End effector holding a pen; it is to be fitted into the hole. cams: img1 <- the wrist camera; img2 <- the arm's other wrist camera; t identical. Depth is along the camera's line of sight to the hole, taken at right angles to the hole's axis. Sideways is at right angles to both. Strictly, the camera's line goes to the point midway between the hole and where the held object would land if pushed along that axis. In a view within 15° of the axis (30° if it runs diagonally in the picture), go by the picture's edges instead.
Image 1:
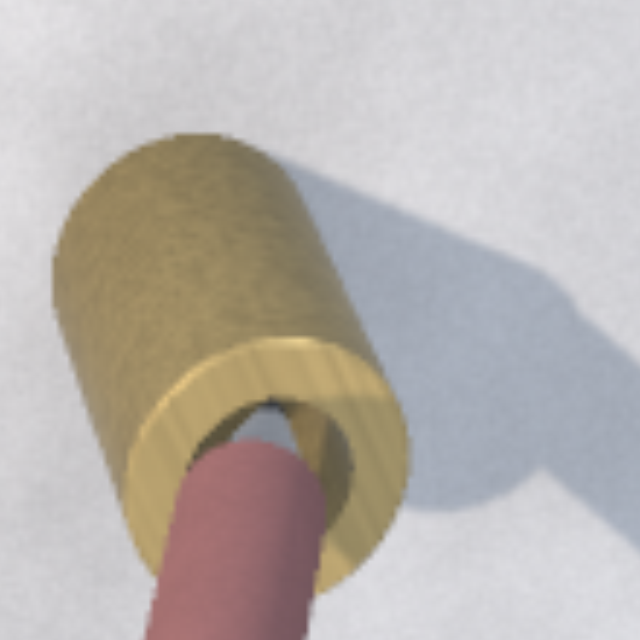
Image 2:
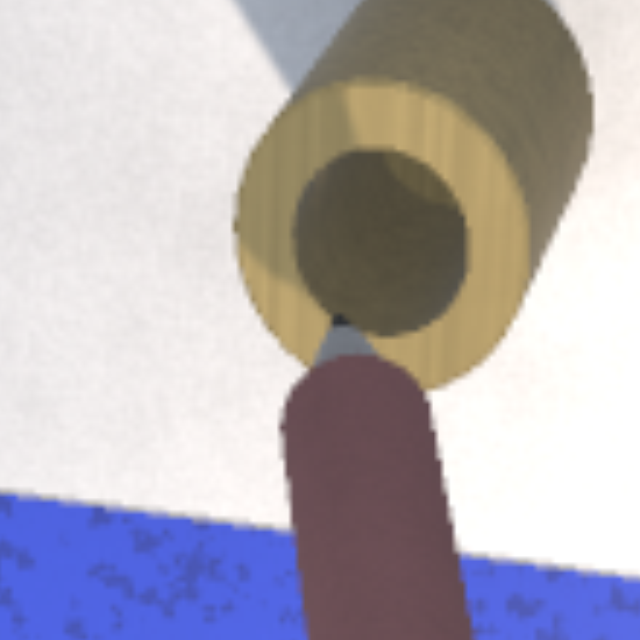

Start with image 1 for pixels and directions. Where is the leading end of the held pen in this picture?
(272, 403)
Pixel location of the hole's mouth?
(268, 483)
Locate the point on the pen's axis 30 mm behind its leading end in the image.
(226, 631)
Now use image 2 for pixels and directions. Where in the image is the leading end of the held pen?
(339, 321)
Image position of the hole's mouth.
(380, 243)
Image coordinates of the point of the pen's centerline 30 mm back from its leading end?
(375, 543)
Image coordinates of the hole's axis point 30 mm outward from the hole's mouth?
(294, 391)
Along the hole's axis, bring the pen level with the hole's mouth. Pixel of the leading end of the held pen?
(340, 319)
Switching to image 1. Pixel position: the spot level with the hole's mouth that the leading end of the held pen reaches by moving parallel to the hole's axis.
(272, 401)
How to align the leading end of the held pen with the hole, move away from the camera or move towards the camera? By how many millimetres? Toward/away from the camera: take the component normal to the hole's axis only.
Away, 5.6 mm
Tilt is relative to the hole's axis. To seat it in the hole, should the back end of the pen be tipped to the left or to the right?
right
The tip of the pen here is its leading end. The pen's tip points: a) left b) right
b
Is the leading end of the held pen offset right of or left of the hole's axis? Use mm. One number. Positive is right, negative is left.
2.4
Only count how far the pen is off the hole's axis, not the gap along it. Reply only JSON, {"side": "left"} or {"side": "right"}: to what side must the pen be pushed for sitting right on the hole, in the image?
{"side": "left"}
